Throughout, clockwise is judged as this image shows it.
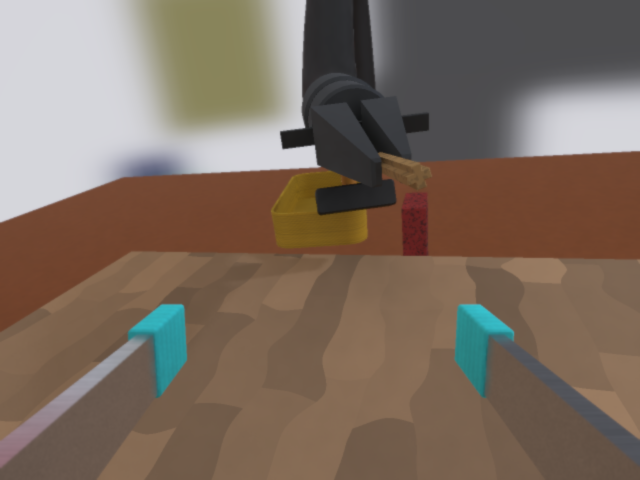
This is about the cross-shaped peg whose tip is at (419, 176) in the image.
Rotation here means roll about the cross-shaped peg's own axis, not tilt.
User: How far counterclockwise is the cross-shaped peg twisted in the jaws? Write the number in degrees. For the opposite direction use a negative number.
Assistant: 13
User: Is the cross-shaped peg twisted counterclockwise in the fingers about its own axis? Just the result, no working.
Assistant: Yes
